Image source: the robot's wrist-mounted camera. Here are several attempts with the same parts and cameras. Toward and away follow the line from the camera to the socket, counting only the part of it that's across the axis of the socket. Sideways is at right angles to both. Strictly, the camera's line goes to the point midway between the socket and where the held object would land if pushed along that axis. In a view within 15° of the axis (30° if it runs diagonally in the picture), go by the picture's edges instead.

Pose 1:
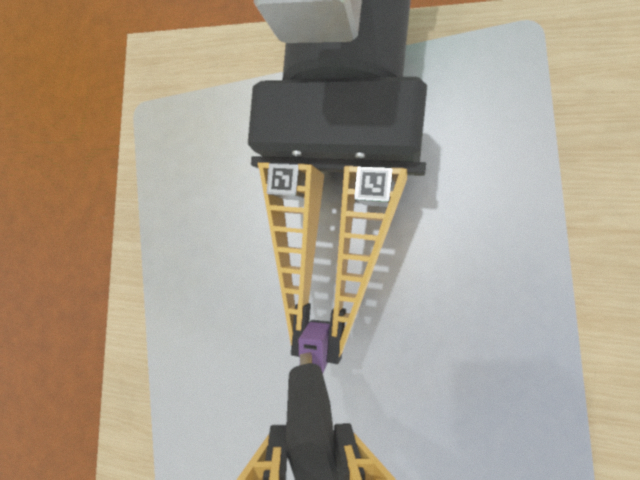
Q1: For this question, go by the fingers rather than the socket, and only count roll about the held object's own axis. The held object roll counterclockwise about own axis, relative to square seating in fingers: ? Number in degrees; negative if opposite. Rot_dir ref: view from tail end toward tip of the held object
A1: 14
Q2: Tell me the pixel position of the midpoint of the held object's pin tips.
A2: (308, 363)
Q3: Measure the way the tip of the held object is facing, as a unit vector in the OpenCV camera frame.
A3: [-0.06, -0.27, 0.96]

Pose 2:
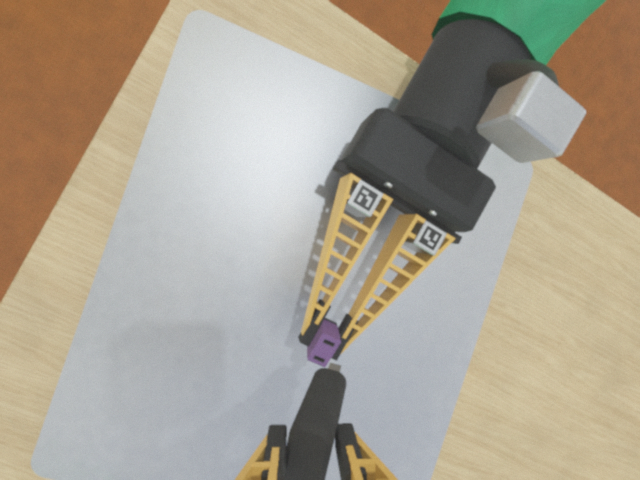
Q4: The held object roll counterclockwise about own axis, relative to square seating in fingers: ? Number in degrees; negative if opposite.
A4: -9
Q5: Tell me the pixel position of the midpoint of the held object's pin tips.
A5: (333, 375)
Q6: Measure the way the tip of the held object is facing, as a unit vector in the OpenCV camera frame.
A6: [0.20, -0.13, 0.97]

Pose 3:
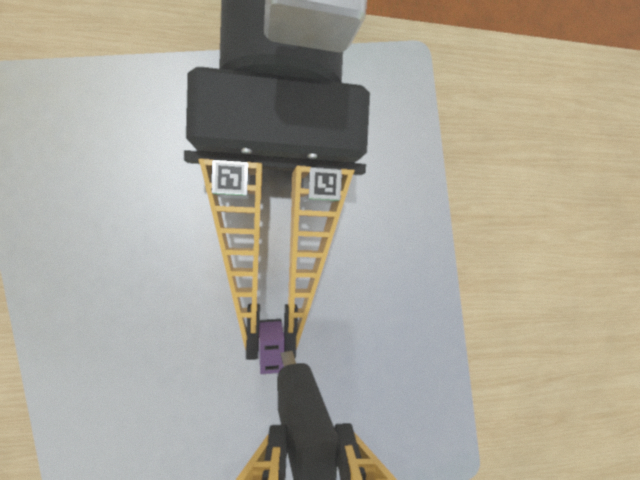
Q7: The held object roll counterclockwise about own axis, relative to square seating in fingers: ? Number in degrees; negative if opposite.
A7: 0
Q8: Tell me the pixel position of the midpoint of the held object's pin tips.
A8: (285, 362)
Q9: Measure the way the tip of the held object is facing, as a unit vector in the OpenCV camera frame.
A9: [-0.28, -0.30, 0.91]

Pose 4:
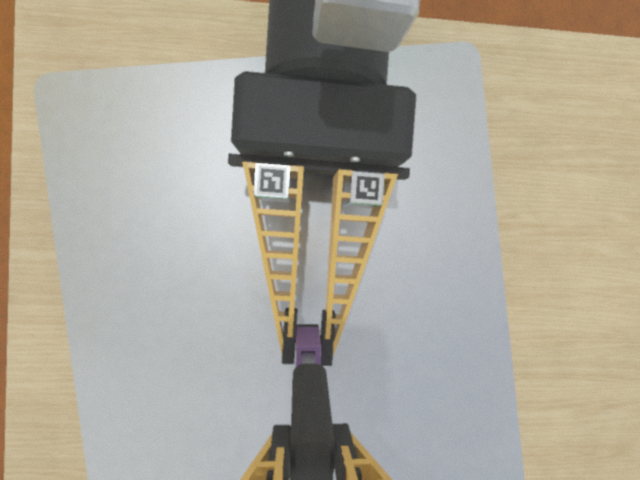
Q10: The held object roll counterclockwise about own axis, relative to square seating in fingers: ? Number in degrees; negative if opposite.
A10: 0
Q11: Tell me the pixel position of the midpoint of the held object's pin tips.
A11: (308, 363)
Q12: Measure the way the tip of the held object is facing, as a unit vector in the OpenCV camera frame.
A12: [-0.06, -0.27, 0.96]

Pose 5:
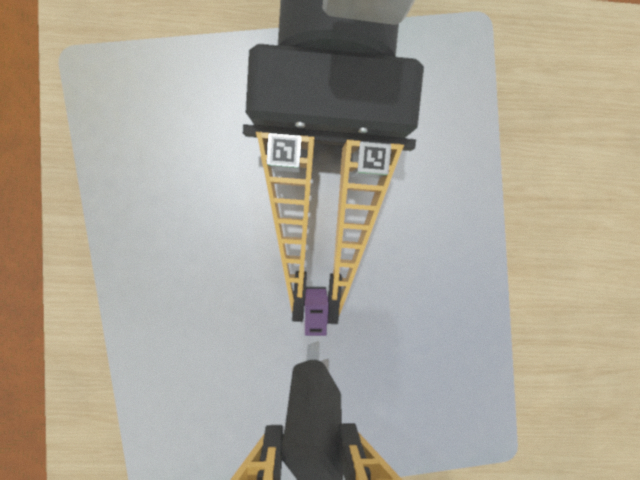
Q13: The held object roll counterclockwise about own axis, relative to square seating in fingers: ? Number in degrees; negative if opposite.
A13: 26
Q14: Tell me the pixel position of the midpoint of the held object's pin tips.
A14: (318, 351)
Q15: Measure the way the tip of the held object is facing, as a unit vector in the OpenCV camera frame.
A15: [0.03, -0.43, 0.90]

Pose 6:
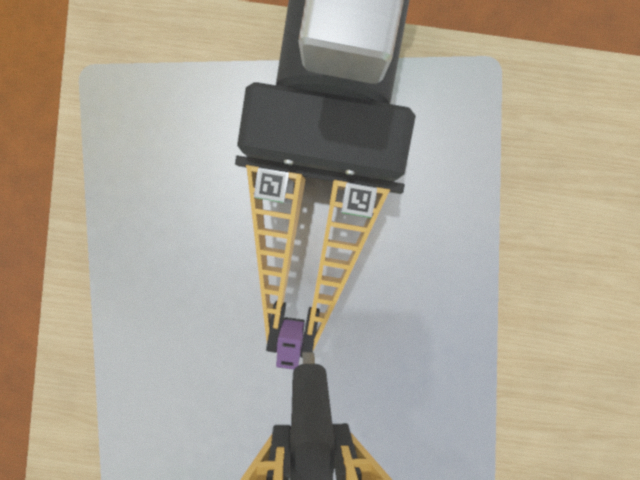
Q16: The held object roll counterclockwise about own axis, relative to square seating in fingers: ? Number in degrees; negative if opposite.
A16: 0
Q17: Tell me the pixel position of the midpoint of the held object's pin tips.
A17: (308, 363)
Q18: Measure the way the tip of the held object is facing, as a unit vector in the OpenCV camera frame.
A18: [-0.06, -0.27, 0.96]

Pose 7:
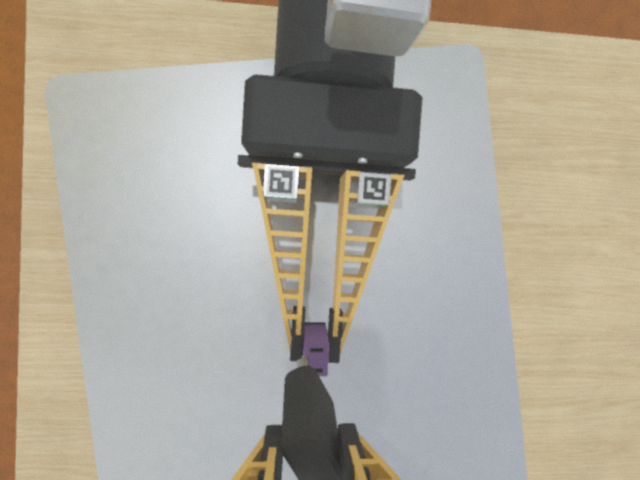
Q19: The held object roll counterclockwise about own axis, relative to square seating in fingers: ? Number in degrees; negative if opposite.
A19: 27
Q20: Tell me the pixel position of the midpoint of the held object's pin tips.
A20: (308, 368)
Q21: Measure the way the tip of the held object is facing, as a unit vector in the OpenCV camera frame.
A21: [-0.07, -0.22, 0.97]

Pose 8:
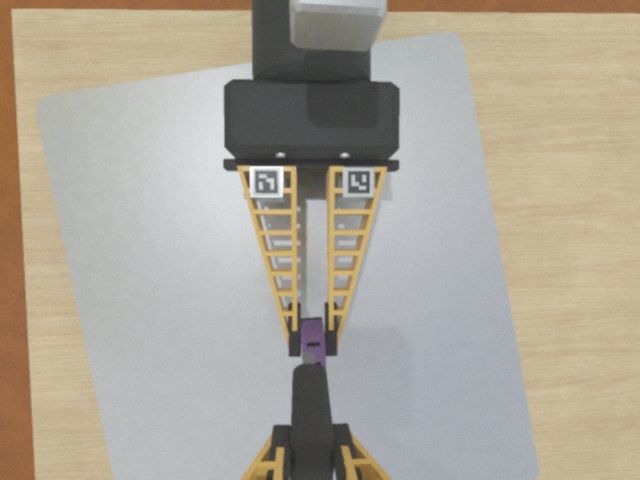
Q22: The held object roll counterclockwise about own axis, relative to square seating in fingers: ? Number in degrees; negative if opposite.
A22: 0
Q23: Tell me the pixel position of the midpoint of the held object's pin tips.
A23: (308, 363)
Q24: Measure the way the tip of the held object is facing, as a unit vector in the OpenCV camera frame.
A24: [-0.06, -0.27, 0.96]
